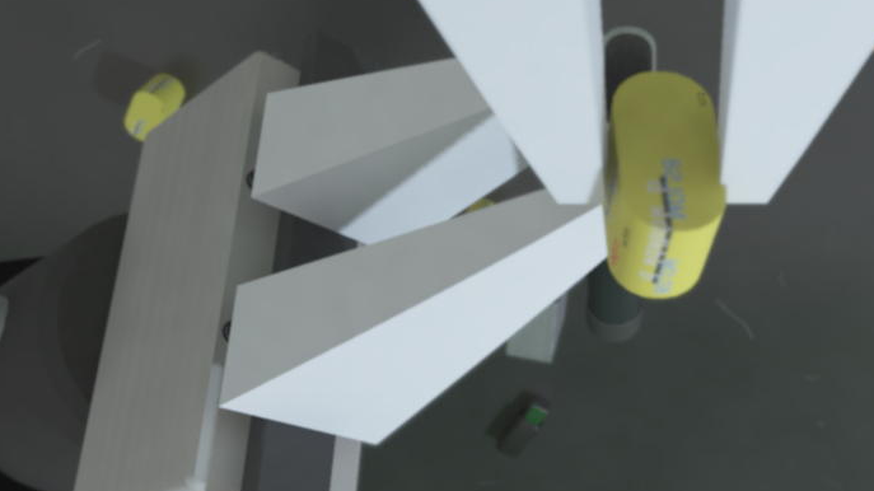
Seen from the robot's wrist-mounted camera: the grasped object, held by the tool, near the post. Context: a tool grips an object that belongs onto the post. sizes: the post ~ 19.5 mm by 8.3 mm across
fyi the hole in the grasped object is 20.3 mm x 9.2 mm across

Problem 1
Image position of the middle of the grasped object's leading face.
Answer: (650, 222)
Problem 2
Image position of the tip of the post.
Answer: (628, 80)
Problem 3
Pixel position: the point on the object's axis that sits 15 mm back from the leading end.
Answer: (666, 158)
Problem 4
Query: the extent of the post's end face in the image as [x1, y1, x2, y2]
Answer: [599, 27, 656, 137]
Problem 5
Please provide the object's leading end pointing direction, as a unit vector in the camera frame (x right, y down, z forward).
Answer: [-0.14, 0.43, 0.89]
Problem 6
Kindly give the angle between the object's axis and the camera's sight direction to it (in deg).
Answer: 33.6°
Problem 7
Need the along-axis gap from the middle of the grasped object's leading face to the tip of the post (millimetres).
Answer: 1.4 mm
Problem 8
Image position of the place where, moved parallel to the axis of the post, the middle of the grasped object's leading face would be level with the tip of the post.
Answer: (649, 226)
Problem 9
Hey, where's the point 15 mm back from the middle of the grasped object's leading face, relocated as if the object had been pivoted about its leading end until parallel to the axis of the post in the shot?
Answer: (657, 167)
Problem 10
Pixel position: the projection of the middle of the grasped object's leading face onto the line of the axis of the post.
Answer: (628, 75)
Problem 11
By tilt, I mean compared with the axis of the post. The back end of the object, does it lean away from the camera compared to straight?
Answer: Yes
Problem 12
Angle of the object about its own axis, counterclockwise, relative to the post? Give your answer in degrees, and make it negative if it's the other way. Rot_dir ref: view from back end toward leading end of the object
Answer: 5.7
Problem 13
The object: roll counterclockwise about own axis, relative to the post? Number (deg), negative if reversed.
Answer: 5.7
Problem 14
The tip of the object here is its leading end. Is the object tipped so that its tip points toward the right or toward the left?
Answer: Its tip points toward the left.
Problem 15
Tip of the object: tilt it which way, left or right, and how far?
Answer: 4.2° to the right
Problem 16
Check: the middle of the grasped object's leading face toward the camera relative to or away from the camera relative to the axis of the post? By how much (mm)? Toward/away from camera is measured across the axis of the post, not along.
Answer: toward, 23.8 mm
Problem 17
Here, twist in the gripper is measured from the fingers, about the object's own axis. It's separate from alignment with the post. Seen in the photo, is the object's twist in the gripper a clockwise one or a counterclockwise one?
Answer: It's a counterclockwise twist.
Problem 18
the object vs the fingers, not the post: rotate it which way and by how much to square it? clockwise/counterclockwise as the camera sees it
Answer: clockwise, 6.5°
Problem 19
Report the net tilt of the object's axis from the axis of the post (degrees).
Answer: 7.1°
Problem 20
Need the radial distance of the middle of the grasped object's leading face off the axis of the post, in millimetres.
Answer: 24.4 mm
